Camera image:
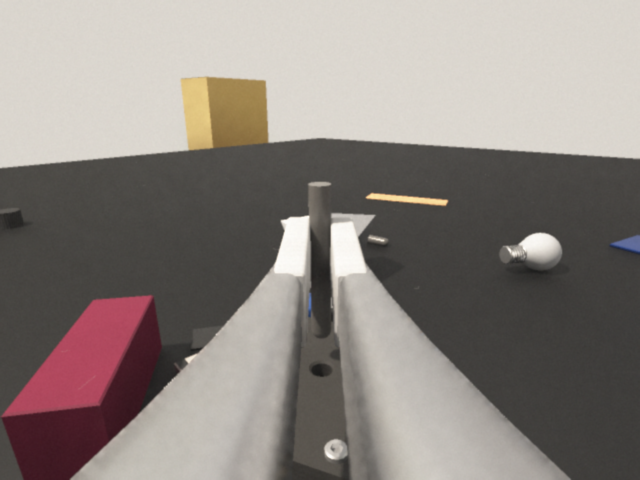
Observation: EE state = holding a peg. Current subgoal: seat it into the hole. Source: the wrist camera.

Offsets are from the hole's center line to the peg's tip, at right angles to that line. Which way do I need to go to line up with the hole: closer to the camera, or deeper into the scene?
Closer to the camera.
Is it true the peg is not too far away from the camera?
No
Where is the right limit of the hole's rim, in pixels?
(332, 368)
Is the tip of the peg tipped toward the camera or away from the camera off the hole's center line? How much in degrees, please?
0°
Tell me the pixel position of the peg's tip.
(321, 336)
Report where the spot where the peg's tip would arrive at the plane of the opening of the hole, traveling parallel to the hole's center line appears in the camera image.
(321, 357)
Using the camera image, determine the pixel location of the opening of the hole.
(321, 368)
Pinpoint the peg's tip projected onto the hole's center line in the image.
(321, 347)
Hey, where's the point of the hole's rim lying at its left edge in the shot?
(311, 368)
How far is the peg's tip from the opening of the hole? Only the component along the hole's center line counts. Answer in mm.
7.8 mm
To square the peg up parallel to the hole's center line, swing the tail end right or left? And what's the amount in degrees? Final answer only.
Right, 1°
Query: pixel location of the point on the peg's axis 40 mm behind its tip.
(320, 215)
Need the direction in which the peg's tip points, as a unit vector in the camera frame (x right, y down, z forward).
[0.01, 0.94, 0.34]
